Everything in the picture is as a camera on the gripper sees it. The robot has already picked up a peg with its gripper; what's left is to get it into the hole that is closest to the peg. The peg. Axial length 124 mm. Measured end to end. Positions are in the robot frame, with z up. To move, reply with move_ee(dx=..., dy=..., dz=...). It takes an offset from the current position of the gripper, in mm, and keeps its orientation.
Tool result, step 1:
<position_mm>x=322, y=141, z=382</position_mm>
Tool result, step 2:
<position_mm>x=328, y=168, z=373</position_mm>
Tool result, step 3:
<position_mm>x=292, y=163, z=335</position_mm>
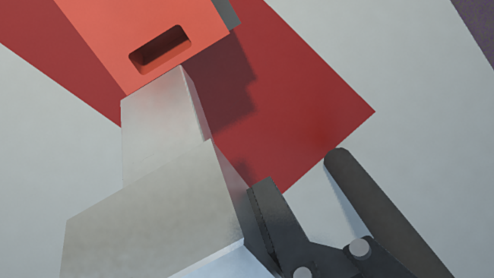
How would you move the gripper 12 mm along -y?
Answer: move_ee(dx=0, dy=-12, dz=0)
